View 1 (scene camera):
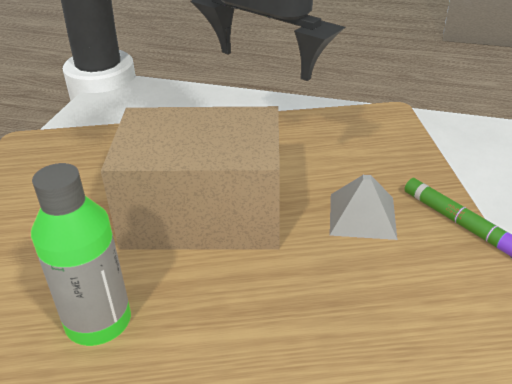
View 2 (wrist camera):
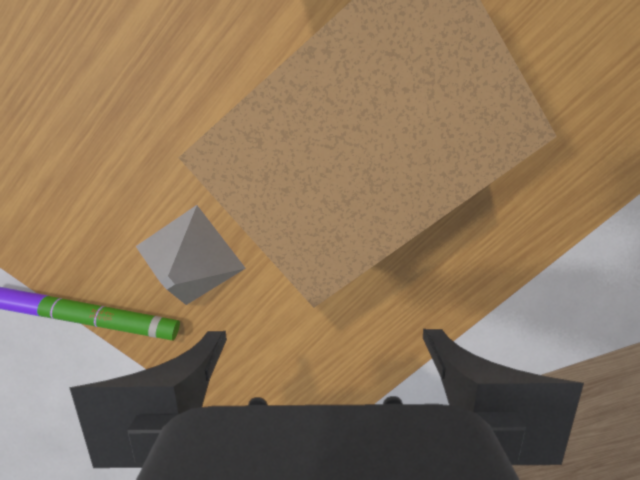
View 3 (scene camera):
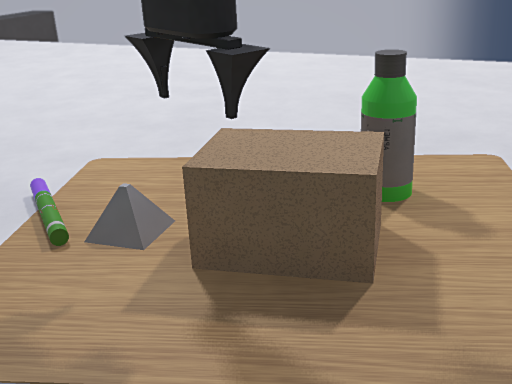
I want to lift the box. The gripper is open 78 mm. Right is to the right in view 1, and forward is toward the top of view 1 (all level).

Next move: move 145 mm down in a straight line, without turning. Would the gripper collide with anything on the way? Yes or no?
Yes
